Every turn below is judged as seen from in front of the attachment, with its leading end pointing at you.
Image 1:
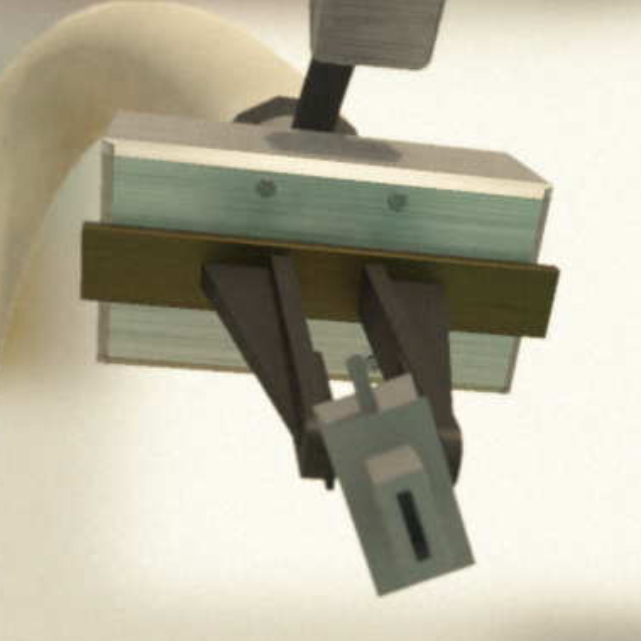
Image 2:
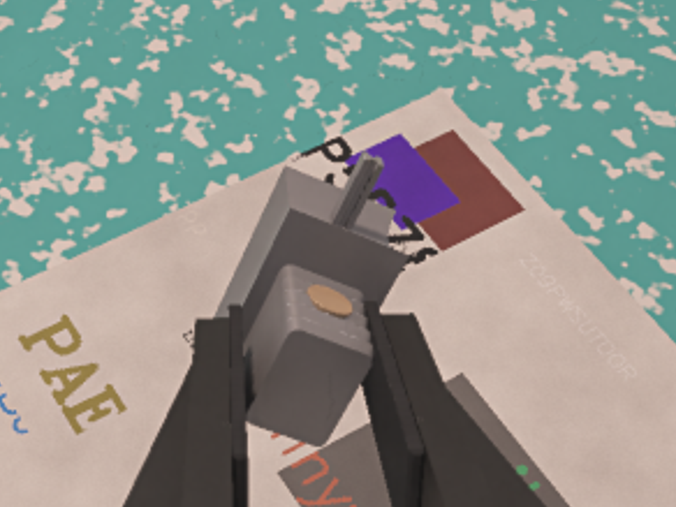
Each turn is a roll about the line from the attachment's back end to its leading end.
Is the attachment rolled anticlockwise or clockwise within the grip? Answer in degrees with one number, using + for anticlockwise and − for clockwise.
24
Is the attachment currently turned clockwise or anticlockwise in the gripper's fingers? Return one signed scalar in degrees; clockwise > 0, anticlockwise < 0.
-24
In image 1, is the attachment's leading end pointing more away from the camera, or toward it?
toward
